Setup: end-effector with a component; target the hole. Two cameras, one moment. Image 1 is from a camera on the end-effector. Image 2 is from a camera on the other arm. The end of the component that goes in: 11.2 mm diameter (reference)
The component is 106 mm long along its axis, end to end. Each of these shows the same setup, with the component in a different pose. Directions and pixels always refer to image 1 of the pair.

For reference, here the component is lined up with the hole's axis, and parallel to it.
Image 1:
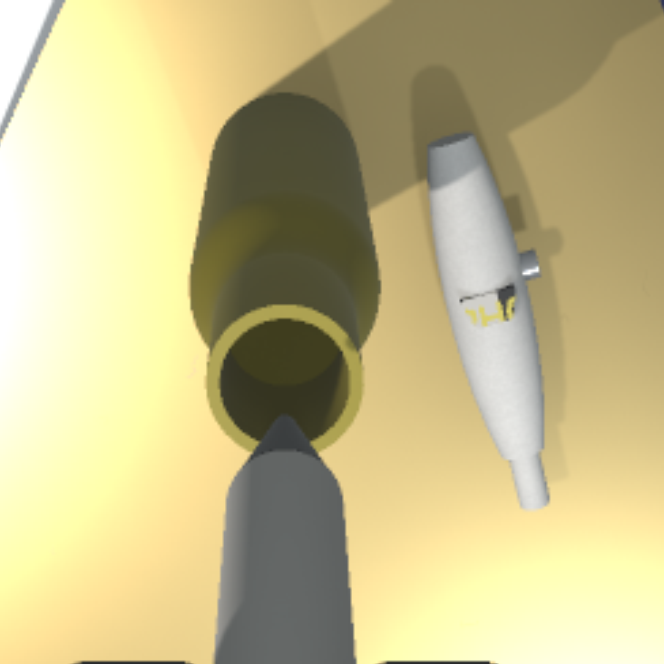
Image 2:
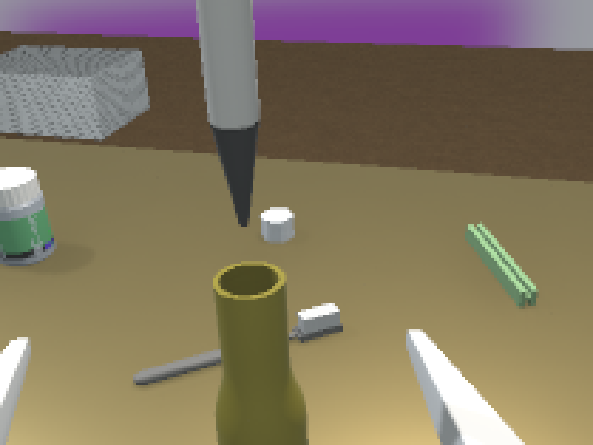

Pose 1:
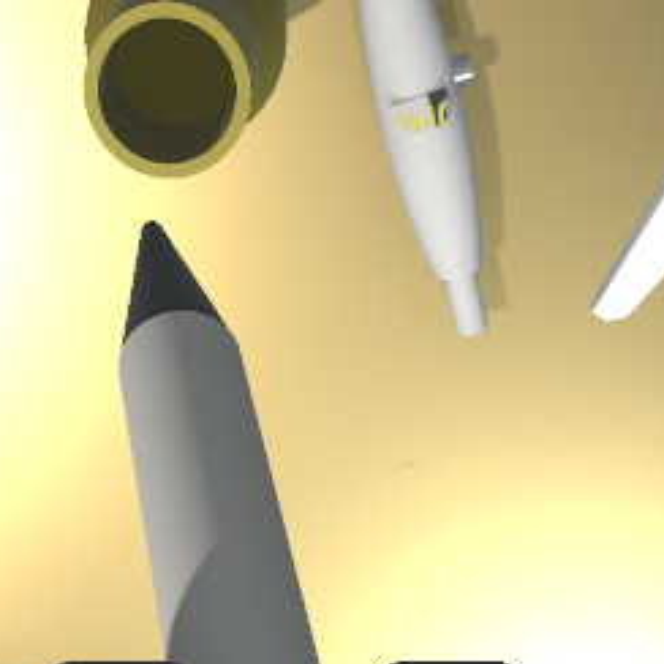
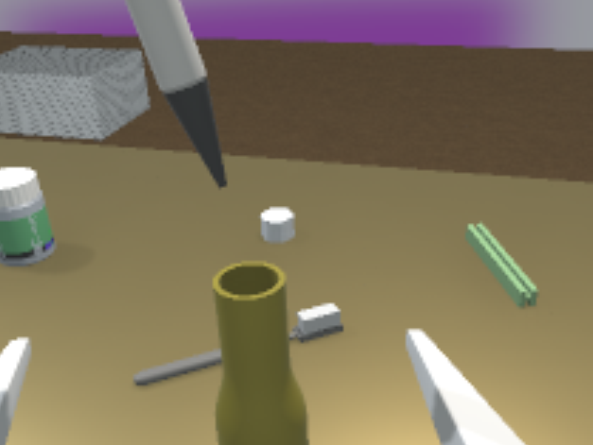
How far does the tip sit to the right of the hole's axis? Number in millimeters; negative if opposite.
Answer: -0.7
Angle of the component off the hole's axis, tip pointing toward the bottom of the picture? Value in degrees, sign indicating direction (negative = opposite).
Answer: -15.3
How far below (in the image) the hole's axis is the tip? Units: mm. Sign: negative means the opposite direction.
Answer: 10.4
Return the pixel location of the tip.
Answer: (151, 230)
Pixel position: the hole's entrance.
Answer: (167, 91)
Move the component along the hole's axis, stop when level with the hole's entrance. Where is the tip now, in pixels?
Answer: (163, 188)

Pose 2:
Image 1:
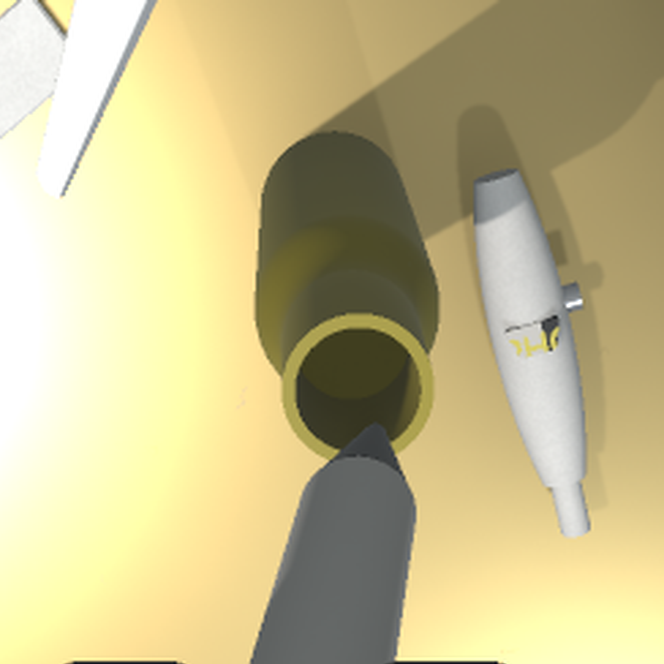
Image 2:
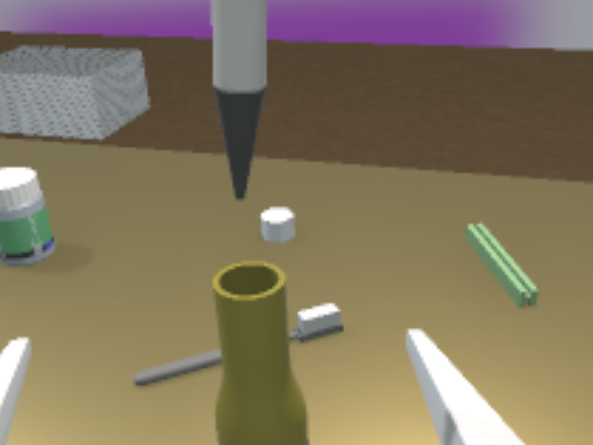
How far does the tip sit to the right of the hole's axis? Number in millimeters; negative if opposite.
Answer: 1.1
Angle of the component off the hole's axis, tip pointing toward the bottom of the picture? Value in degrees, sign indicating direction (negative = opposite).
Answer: -1.4
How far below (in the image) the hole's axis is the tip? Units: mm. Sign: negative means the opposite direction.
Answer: -1.3
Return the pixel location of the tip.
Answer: (375, 433)
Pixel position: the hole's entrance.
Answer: (358, 390)
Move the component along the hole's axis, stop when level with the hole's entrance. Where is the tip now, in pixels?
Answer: (367, 380)

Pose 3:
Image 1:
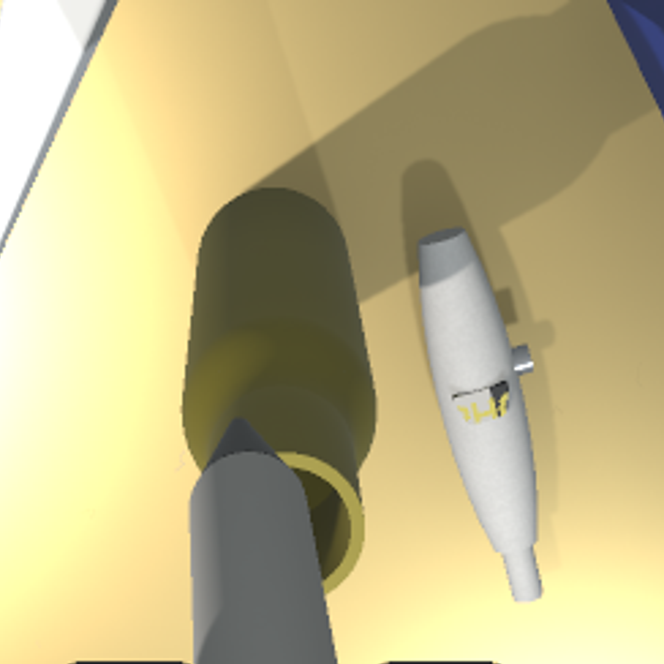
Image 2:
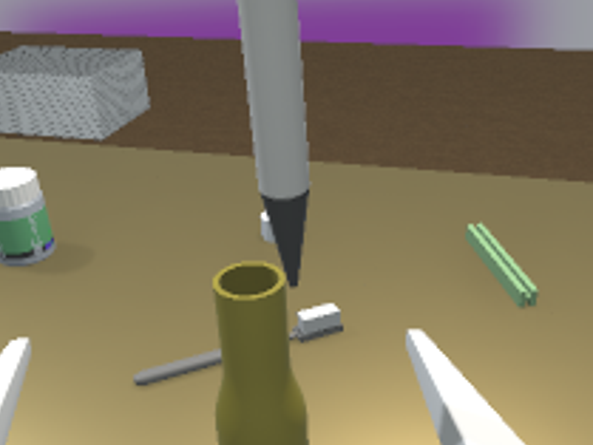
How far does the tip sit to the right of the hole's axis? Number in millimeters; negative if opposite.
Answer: -4.9
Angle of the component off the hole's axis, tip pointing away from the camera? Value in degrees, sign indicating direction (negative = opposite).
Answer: 0.1
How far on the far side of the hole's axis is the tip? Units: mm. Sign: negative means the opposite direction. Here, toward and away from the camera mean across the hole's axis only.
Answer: -13.3
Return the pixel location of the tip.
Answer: (239, 427)
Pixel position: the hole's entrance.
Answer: (284, 531)
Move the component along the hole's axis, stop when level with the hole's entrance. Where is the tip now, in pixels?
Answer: (239, 419)
